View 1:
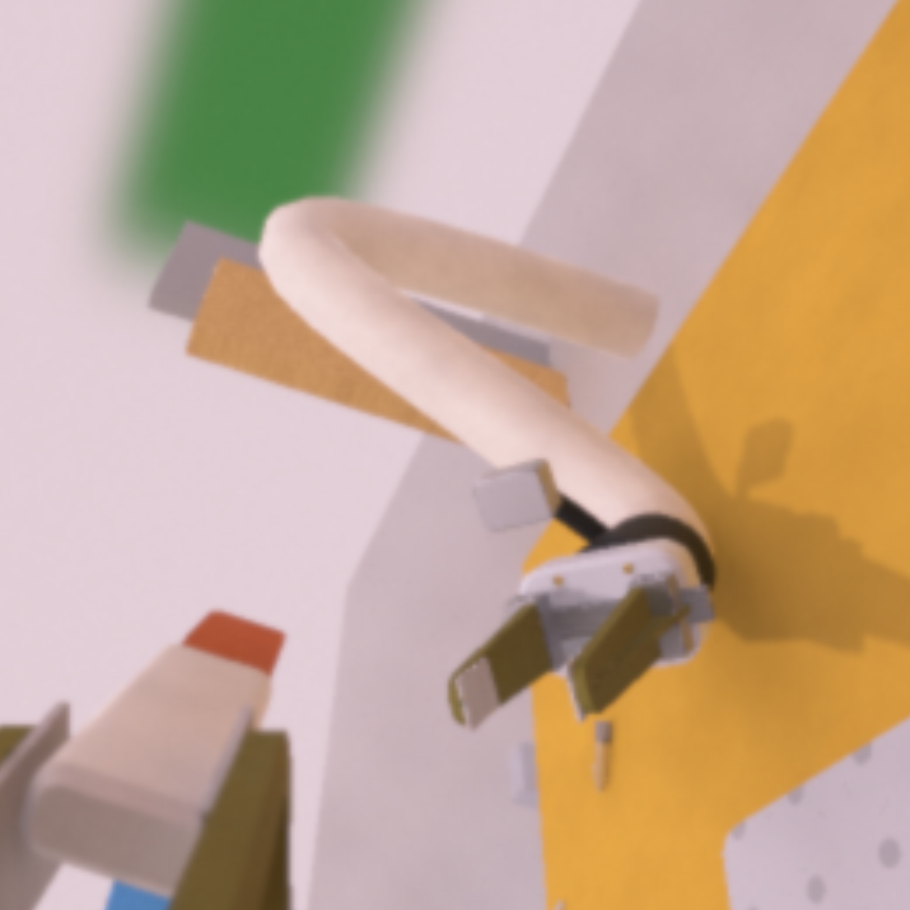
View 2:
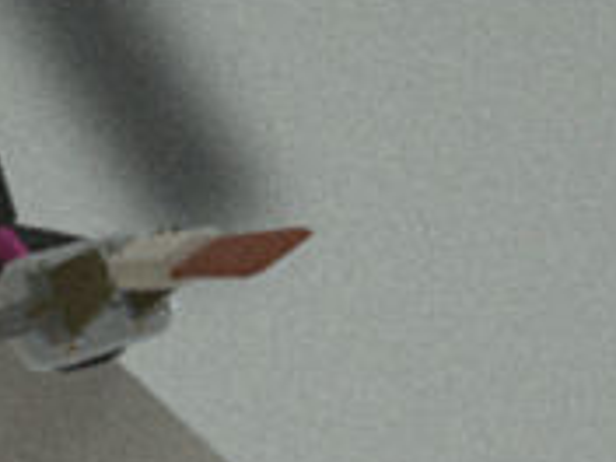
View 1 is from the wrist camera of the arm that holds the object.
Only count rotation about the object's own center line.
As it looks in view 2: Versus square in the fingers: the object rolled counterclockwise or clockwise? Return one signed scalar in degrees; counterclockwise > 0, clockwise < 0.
+18

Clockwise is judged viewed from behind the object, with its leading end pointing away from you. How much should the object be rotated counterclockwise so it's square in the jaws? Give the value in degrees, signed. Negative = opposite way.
+18

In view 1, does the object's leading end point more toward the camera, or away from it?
Away
